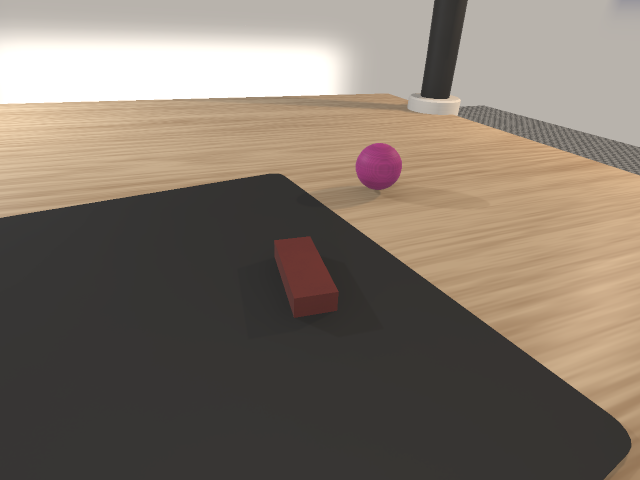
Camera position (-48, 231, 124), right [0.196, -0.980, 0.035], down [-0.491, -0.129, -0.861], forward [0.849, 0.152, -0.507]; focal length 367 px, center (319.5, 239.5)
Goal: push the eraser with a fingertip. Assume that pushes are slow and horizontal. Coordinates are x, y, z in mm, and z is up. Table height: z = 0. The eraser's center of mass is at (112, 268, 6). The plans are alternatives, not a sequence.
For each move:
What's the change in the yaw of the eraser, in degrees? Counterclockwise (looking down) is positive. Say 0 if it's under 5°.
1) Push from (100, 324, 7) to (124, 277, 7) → -35
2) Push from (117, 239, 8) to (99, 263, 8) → -42
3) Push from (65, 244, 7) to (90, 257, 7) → 0
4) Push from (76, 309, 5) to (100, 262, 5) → 37
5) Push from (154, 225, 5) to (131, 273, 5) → 29
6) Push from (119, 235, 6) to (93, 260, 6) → -39
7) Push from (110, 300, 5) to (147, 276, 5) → -39
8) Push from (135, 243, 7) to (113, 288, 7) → 51
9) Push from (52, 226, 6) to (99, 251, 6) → 14
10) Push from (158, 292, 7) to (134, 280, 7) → 0
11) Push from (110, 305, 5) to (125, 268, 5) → -48
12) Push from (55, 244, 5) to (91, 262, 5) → 0
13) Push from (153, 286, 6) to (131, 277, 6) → 0
